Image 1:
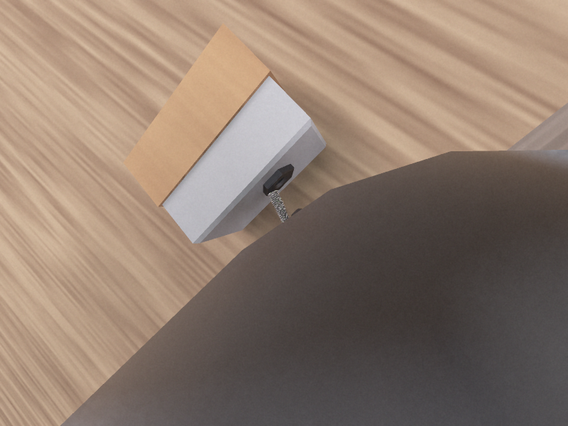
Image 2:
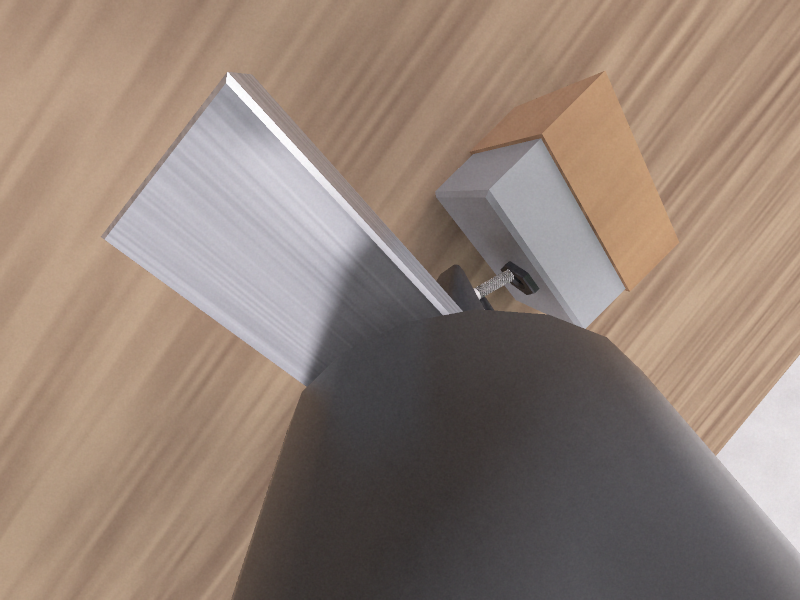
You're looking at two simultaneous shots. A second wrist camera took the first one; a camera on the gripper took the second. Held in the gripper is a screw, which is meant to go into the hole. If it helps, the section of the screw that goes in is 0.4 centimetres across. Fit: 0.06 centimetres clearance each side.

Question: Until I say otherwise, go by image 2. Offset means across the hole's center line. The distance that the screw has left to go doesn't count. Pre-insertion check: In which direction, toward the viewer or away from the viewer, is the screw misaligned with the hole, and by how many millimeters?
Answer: Toward the viewer, 3 mm
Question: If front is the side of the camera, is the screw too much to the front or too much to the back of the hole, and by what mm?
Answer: Too much to the front, 3 mm.
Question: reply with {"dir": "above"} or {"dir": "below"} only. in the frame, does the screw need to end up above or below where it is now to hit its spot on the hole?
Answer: {"dir": "below"}
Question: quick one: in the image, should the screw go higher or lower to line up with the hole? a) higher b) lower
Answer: b
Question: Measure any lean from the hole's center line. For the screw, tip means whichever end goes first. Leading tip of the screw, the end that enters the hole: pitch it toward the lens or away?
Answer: Toward the lens
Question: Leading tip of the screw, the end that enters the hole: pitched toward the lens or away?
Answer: Away
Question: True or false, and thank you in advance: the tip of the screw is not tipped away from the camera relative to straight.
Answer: False
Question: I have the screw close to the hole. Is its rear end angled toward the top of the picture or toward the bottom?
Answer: Top
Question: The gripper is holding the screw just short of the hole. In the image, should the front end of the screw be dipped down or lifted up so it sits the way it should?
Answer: up
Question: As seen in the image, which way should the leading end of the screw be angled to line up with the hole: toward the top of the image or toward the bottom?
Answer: top
